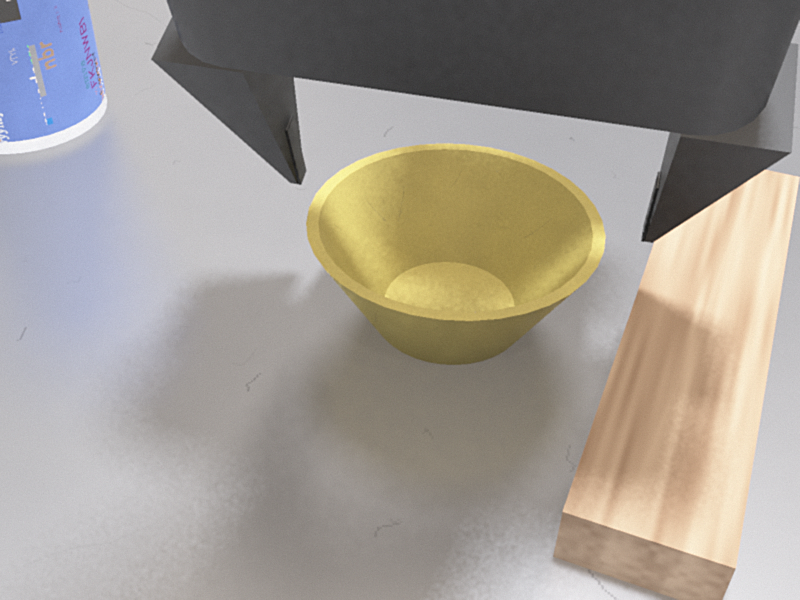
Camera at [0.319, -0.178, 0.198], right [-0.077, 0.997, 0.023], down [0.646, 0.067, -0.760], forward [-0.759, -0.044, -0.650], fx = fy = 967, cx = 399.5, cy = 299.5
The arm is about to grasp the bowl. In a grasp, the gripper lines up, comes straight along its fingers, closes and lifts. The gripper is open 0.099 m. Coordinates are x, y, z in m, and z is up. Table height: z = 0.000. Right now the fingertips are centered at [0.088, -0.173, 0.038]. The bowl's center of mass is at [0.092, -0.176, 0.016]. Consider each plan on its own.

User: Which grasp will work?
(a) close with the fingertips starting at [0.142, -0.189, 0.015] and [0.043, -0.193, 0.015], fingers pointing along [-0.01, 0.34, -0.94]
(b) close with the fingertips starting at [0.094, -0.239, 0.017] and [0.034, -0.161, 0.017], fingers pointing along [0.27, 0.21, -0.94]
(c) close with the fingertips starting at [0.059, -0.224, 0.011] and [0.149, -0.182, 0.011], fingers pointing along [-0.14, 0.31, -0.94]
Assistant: (a)

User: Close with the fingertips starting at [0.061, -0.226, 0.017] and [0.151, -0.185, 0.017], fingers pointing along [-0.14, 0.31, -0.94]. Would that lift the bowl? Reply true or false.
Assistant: false

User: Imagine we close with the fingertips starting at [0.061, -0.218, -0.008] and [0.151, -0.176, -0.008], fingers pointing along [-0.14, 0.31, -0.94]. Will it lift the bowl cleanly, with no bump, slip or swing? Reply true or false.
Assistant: false

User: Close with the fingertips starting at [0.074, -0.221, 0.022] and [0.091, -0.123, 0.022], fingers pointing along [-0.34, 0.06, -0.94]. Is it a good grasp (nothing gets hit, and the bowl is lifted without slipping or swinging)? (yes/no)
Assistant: yes

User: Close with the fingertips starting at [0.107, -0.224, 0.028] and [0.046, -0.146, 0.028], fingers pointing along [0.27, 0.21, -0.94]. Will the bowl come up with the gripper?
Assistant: Yes

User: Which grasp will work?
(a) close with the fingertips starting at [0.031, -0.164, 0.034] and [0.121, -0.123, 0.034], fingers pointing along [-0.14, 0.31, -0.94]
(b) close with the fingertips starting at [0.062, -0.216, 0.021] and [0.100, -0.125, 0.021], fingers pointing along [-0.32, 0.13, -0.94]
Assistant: (b)
